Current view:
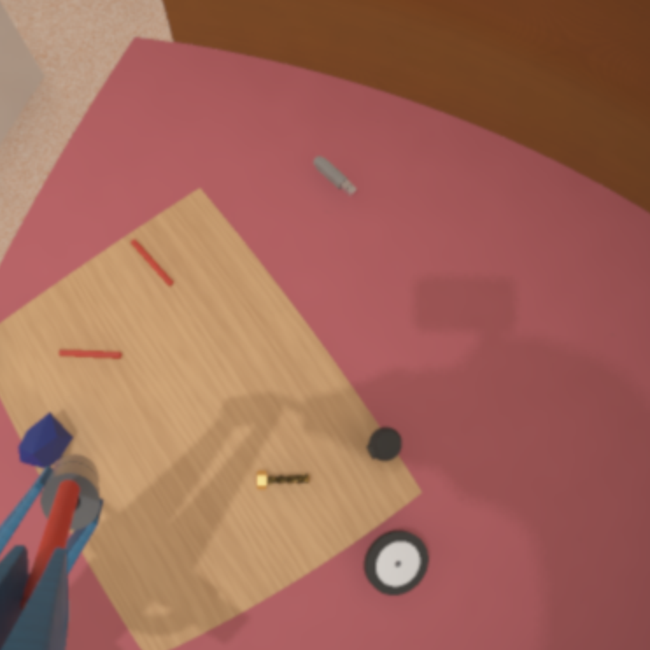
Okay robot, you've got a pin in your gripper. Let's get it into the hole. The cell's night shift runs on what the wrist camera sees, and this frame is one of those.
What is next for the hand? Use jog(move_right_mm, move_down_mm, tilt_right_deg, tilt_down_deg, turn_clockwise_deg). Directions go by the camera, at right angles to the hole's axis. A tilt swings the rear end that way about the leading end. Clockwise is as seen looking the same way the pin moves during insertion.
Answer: jog(-0.1, 5.4, 5, -15, 0)
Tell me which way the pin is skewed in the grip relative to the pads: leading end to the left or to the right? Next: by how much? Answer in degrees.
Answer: 0°
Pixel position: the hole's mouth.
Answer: [70, 502]
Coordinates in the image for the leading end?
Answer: [69, 487]
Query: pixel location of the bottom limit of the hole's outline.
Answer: [70, 512]
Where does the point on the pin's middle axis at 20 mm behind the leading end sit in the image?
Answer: [59, 522]
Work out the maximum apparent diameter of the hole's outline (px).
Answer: 21
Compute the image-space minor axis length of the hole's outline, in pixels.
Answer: 20
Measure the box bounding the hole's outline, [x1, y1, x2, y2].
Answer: [59, 491, 80, 512]
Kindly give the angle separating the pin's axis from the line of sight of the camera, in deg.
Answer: 29
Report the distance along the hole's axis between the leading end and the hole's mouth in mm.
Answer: Unclear from nearly end-on: probably 0 to 10 mm. A look from the side would settle it.
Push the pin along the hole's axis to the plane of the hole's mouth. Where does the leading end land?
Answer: [70, 485]
